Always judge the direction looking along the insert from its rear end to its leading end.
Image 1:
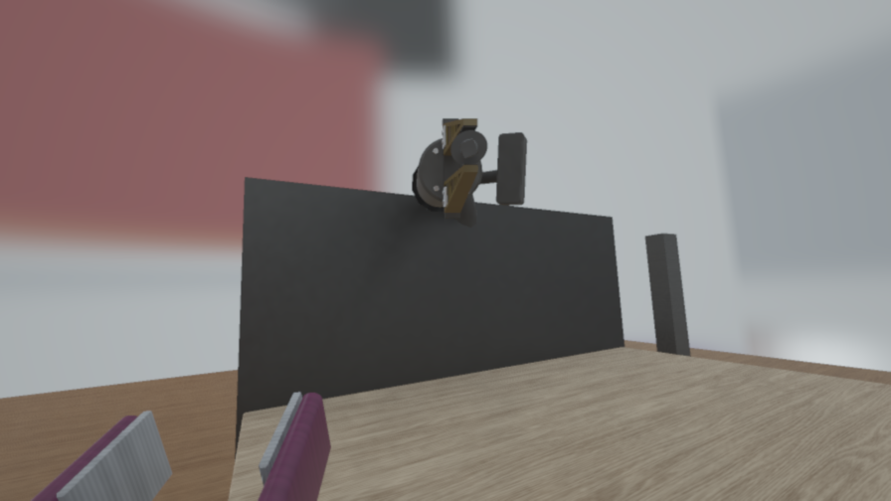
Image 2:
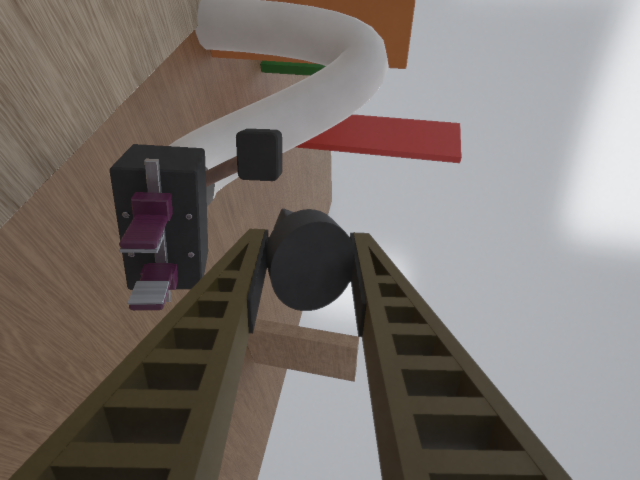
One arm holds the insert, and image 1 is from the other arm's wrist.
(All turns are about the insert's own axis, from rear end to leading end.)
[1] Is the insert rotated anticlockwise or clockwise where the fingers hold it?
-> Clockwise
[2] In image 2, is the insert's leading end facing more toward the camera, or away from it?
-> Away
